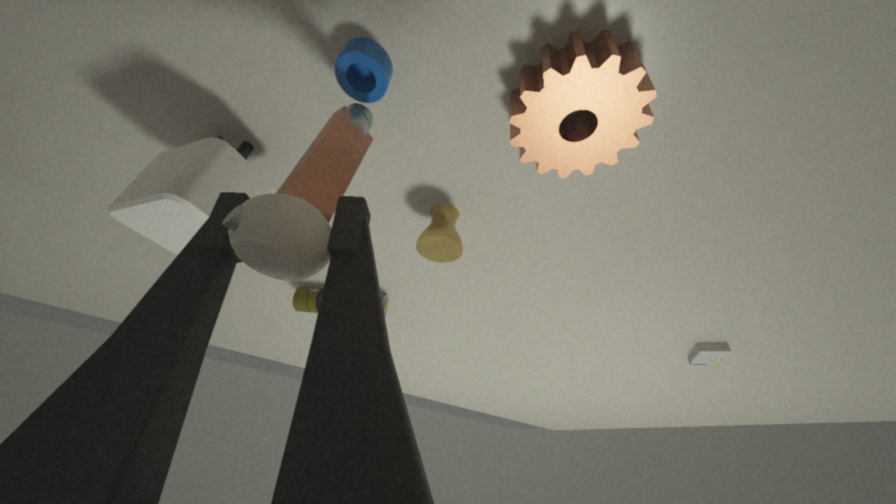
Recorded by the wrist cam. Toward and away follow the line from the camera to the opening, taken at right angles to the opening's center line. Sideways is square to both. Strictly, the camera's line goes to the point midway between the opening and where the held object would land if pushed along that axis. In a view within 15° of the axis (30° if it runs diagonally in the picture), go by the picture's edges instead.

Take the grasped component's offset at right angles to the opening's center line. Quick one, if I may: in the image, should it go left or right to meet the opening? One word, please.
left

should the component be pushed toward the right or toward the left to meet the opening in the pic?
toward the left

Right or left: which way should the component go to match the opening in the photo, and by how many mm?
Left, 4 mm

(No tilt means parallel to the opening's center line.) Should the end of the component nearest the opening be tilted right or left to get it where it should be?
left

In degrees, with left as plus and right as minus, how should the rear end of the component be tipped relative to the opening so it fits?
-4°

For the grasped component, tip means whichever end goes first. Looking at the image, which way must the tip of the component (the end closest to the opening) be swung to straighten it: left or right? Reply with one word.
left

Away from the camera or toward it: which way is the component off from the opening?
away

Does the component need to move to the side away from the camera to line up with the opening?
No

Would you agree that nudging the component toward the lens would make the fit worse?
No
